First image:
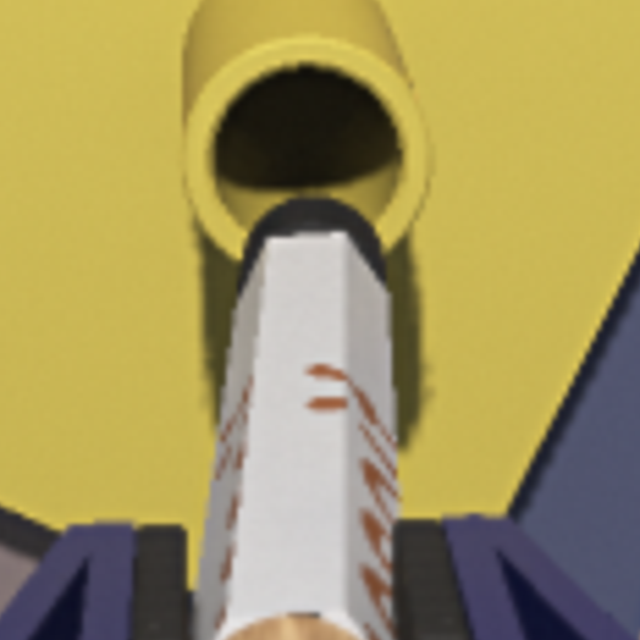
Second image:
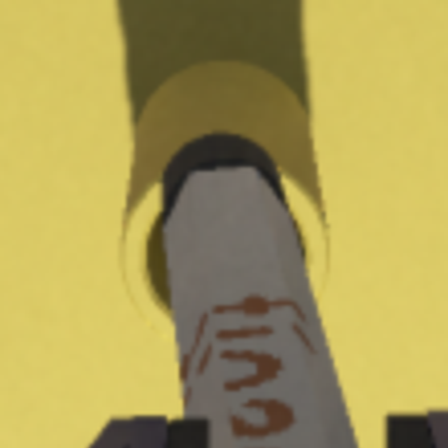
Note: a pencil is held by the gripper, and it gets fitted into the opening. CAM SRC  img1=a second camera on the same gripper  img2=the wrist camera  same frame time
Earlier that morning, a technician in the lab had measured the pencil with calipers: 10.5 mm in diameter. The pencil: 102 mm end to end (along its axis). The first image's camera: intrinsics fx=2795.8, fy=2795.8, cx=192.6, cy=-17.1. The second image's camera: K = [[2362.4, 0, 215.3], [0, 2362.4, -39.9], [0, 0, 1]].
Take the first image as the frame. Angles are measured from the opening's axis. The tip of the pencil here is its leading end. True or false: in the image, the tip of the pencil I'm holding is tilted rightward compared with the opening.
True

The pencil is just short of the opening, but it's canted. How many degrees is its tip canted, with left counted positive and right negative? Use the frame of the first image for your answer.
-3°

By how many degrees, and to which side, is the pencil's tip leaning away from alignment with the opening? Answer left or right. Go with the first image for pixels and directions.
3 degrees, right

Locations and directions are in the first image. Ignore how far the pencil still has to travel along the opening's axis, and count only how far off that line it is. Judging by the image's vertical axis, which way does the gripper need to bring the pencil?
Up
